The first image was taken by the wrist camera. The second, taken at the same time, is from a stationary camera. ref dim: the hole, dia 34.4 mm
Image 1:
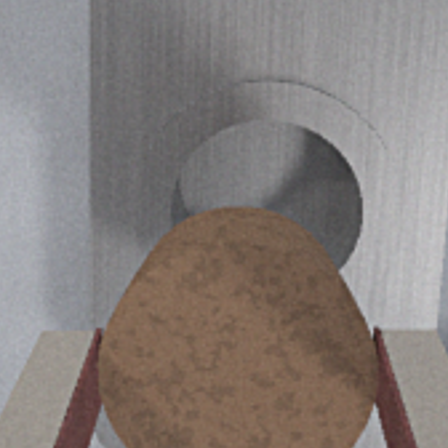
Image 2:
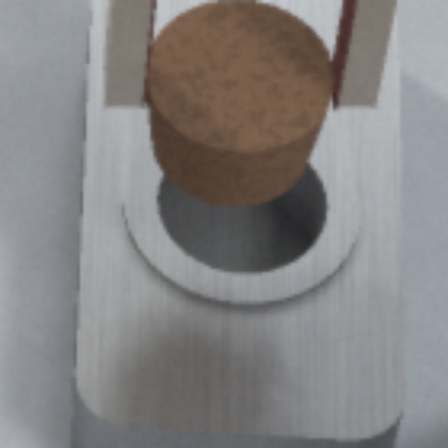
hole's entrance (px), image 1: (266, 213)
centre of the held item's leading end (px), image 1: (238, 304)
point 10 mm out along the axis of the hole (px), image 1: (267, 232)
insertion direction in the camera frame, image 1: [0.04, -0.23, 0.97]
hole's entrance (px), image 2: (242, 202)
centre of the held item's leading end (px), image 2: (230, 140)
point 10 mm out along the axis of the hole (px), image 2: (246, 175)
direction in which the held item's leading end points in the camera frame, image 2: [0.04, 0.55, 0.84]
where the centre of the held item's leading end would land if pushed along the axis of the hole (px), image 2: (219, 221)
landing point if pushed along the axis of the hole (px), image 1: (240, 238)
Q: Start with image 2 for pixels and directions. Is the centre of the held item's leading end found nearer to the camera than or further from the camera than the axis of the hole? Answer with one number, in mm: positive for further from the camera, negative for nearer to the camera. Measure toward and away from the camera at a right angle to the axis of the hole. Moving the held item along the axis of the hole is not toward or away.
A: -5
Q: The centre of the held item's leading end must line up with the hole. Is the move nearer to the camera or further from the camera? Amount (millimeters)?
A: 5 mm further
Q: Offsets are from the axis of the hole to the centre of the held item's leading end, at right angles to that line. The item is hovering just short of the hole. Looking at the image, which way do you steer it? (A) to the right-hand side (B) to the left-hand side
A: A
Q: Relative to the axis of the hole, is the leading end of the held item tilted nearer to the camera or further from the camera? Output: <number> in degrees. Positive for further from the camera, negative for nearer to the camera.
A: 0
